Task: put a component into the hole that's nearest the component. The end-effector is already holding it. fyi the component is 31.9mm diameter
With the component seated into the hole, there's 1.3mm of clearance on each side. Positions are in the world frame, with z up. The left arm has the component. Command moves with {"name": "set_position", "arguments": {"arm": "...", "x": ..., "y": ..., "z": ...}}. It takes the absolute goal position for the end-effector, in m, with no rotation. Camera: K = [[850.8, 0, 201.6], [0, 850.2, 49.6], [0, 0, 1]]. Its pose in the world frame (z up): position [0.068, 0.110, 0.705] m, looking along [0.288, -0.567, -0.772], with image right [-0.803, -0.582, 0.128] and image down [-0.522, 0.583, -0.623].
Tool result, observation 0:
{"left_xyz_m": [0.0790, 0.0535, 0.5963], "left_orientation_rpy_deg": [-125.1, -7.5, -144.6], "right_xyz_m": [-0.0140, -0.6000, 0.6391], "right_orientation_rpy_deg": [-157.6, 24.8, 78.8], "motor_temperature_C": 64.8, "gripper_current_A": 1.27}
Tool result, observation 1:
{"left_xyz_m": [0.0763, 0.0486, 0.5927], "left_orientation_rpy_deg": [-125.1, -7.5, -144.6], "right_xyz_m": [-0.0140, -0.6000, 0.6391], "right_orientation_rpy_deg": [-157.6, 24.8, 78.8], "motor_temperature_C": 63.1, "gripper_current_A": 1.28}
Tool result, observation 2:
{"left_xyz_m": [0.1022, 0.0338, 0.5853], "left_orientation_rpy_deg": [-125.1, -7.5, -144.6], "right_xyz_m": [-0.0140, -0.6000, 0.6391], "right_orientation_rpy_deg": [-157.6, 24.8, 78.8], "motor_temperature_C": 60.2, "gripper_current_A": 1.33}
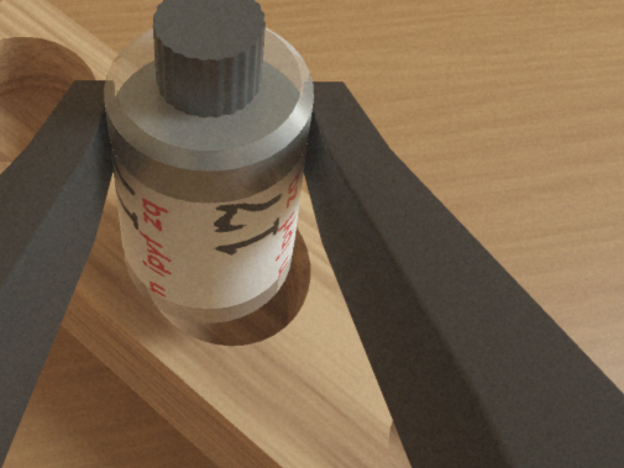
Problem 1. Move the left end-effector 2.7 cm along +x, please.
{"name": "set_position", "arguments": {"arm": "left", "x": 0.1292, "y": 0.0338, "z": 0.5853}}

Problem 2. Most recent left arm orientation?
[-125.1, -7.5, -144.6]

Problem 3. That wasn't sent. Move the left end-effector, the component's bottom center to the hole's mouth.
{"name": "set_position", "arguments": {"arm": "left", "x": 0.0994, "y": 0.0292, "z": 0.5768}}

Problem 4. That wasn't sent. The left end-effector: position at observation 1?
[0.0763, 0.0486, 0.5927]
